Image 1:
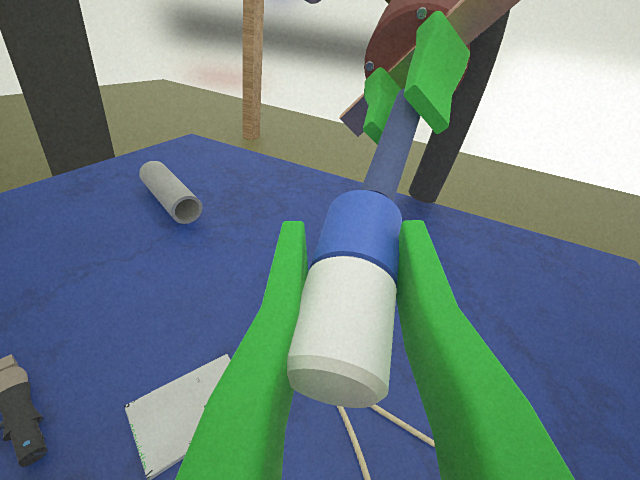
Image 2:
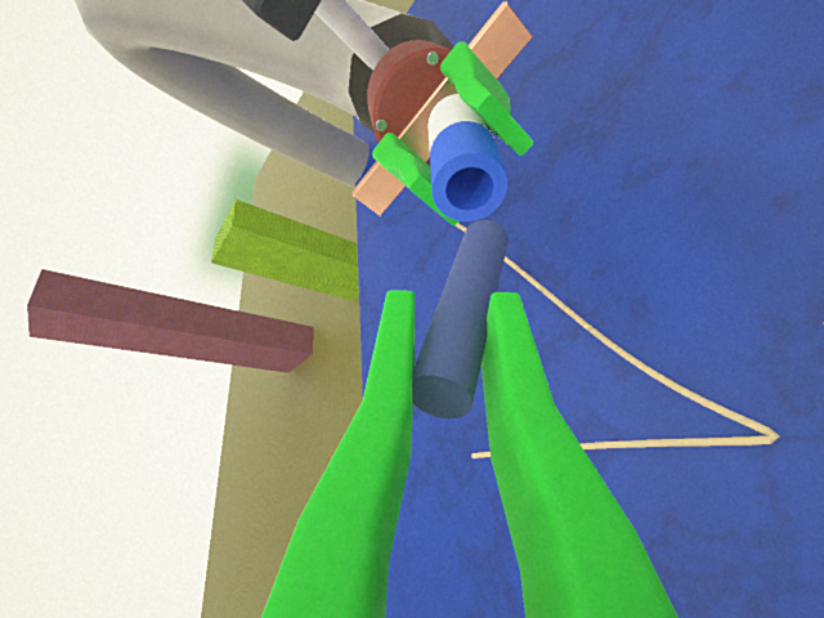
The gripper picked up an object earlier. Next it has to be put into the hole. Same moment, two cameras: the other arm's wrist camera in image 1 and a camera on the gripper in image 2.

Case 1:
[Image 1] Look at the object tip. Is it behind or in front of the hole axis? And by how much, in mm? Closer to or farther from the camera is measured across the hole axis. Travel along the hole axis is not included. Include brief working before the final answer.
Image 1: tip at [374, 201], hole at [364, 219]
Image 2: tip at [485, 239], hole at [469, 189]
Let g be the gap along the axis, d the offset away from image 1's camera, and s the offset to the right in image 1
s ≈ 2.4 mm
In image 1 it looks 7.1 mm out along the axis: 0.68 g - 0.73 d + 0.01 s = 7.1
In image 2 it looks 14.5 mm out along the axis: 0.5 g + 0.7 d + 0.5 s = 14.5
Solving: g = 17.4 mm, d = 6.5 mm
So: Behind, 6.5 mm
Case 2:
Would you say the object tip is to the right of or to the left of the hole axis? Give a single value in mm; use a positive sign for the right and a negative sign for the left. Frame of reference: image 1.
2.4
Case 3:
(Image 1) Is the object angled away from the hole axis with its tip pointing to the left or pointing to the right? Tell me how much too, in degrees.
Left, 7°
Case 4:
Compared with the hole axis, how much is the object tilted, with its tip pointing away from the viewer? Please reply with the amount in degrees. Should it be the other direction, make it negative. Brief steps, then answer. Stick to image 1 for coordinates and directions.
Tip at [374, 201]
50 mm back along its center line: [407, 109]
If it were straight, that would be at [386, 133]
The difference has a component of 27.9 px toward the viewer
At about 2.19 px/mm, that's 27.9 / 2.19 = 12.7 mm
Its back end leans asin(12.7 / 50) = 15° that way, so its tip points away from the viewer
So: 15
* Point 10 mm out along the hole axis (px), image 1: [368, 199]
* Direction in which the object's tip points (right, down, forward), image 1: [-0.35, 0.83, -0.43]
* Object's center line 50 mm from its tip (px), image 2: [446, 371]
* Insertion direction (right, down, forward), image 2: [0.00, -0.71, 0.70]
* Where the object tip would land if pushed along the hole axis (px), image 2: [479, 206]
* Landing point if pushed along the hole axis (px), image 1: [368, 235]
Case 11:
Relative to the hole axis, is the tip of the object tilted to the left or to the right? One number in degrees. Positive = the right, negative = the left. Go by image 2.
15
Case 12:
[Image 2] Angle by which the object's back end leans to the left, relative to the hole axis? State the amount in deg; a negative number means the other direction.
15
